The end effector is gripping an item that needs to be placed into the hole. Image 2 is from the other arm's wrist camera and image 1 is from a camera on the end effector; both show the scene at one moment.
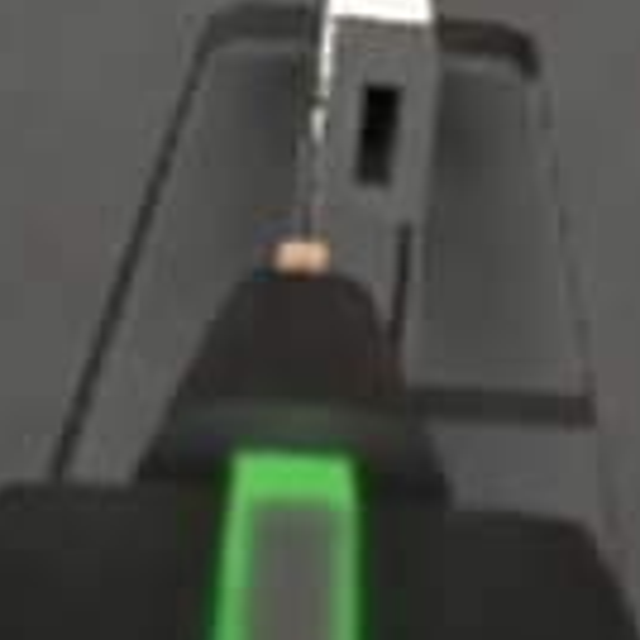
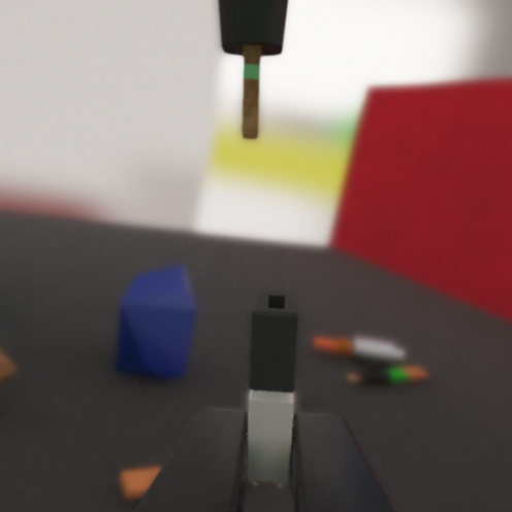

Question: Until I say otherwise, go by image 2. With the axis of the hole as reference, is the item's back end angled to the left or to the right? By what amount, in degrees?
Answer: 0°
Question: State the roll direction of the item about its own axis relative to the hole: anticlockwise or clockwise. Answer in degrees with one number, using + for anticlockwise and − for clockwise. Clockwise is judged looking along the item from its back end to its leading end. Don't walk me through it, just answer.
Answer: 3
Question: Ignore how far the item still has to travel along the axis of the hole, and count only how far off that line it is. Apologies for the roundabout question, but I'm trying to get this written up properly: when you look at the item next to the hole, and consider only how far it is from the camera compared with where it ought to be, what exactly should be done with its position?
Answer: Move it farther from the camera
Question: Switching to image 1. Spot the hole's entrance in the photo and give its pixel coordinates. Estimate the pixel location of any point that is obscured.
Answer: (378, 135)
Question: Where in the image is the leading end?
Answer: (300, 297)
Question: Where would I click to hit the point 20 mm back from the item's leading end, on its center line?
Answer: (292, 473)
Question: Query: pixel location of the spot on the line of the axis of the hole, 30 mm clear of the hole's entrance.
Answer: (397, 317)
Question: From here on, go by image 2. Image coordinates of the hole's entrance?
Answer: (276, 301)
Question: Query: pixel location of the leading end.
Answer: (250, 139)
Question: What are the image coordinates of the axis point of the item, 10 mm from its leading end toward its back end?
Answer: (252, 40)
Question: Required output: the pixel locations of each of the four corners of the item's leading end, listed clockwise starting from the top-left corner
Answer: (242, 139), (257, 139), (257, 140), (244, 139)
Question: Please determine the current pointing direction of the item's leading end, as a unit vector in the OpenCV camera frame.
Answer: [-0.02, 0.97, 0.25]
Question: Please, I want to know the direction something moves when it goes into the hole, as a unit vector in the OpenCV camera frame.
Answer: [-0.03, 0.97, 0.25]
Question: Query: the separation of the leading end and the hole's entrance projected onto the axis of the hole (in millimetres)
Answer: 19.3
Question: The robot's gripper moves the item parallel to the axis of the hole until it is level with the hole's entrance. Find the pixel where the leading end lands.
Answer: (245, 307)
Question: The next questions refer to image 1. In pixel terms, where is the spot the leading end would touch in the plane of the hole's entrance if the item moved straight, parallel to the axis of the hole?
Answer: (303, 184)
